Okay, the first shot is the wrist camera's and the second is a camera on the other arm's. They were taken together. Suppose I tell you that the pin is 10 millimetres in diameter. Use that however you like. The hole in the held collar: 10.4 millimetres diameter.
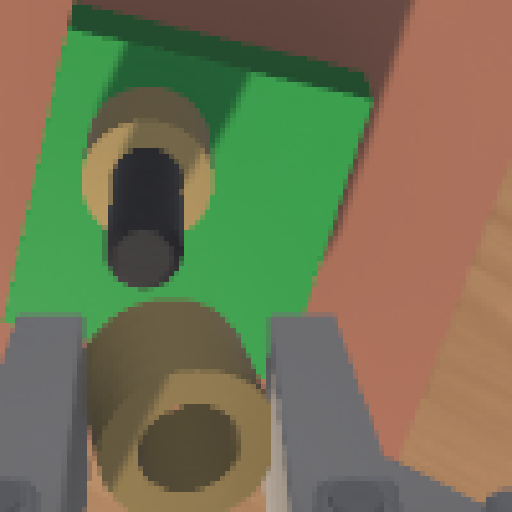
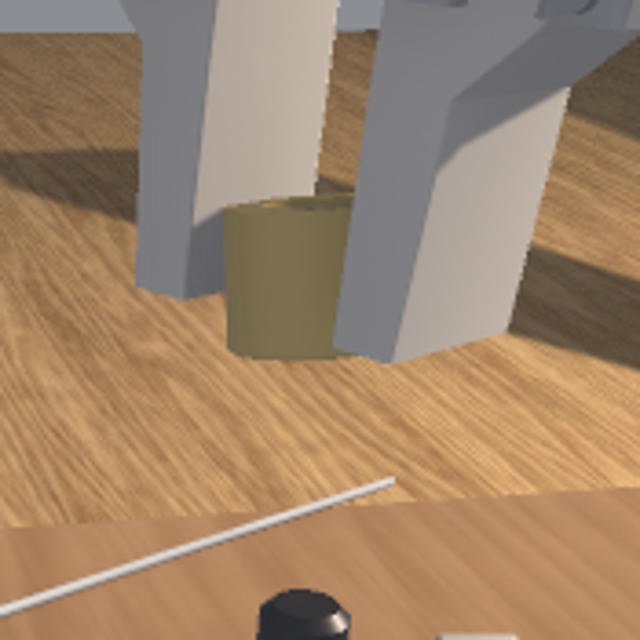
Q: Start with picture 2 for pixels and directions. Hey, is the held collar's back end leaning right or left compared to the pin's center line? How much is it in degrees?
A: 8° left
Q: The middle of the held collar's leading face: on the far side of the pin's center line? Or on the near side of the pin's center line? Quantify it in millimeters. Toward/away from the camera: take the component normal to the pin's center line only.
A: 2 mm to the far side
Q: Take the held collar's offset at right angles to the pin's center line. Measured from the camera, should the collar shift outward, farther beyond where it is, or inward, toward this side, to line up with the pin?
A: Inward
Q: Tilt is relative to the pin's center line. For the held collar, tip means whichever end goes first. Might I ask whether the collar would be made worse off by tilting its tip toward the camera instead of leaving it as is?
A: Yes
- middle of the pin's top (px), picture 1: [143, 257]
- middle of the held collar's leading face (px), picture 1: [161, 372]
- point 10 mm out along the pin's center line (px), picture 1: [141, 293]
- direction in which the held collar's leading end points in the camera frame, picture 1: [-0.18, -0.48, 0.86]
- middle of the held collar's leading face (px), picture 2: [316, 346]
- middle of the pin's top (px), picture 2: [306, 603]
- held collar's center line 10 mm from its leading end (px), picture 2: [314, 248]
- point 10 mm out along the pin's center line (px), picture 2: [316, 520]
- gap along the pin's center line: 29 mm
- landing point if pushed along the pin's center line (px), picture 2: [288, 595]
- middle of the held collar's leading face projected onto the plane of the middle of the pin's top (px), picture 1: [163, 258]
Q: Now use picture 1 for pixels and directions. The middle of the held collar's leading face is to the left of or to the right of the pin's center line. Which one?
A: right
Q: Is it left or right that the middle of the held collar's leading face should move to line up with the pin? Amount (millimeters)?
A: 3 mm left
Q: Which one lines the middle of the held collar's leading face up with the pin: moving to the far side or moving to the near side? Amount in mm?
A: 0 mm
